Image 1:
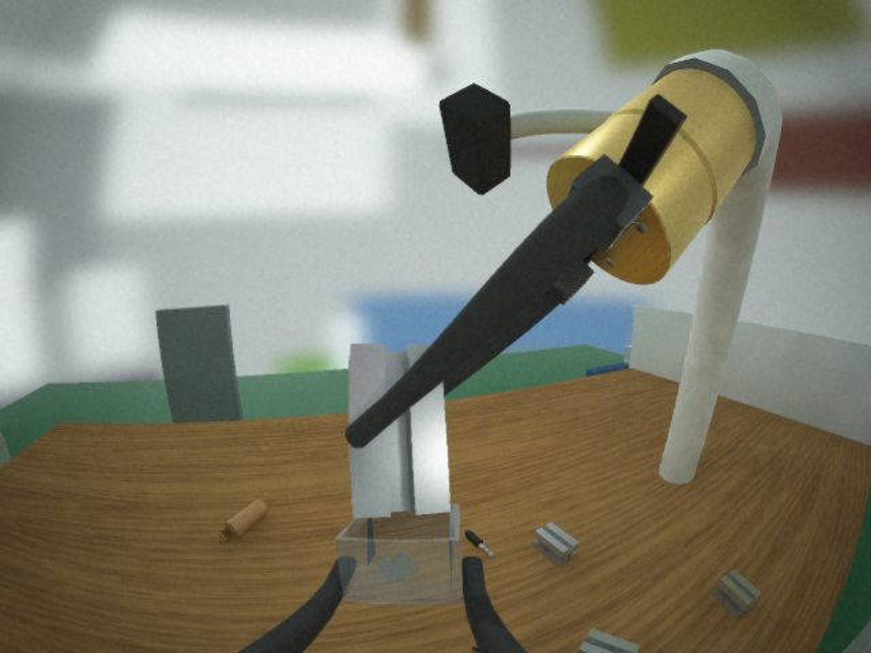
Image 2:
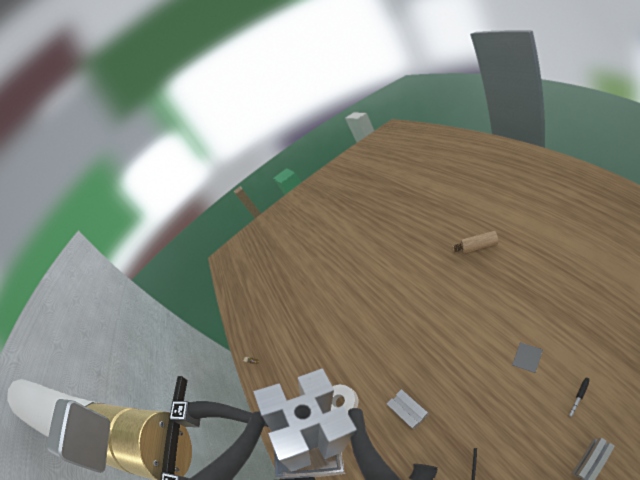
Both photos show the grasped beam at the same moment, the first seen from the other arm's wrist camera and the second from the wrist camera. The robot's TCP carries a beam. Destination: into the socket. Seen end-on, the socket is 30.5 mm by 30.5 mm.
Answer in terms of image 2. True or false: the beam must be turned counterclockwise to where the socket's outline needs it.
False
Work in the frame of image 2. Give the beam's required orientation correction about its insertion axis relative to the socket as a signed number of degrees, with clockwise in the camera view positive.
18°
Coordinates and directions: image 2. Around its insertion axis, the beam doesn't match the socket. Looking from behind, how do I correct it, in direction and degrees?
Clockwise by 18°
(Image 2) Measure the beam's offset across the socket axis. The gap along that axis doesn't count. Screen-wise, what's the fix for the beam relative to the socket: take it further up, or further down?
Take it further down on the screen.
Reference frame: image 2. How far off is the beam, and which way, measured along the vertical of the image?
3 mm toward the top
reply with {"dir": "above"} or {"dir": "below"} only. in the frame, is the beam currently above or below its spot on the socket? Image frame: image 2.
{"dir": "above"}
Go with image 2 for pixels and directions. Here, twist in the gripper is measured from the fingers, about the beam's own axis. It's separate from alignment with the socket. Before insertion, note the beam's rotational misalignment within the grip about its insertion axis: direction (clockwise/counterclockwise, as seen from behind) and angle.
Counterclockwise, 23°
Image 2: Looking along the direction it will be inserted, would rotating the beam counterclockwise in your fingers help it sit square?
No
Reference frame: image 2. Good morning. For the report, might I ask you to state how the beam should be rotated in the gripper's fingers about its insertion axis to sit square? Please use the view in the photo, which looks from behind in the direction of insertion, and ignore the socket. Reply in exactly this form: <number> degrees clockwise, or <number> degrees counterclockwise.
23 degrees clockwise
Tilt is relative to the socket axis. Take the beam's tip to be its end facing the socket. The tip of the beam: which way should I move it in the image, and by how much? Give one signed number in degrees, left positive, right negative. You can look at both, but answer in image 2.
-7°
